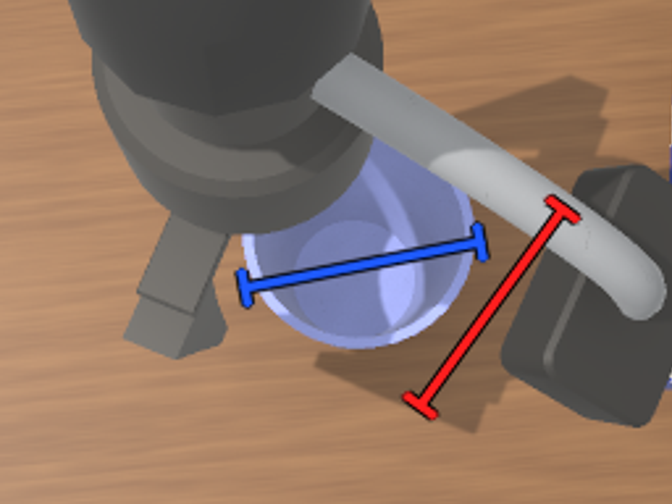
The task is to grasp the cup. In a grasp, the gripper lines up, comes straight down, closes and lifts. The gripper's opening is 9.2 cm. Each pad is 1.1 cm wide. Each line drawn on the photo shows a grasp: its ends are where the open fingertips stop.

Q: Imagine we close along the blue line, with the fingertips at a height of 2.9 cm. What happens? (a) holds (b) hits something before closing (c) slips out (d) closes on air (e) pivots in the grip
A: a
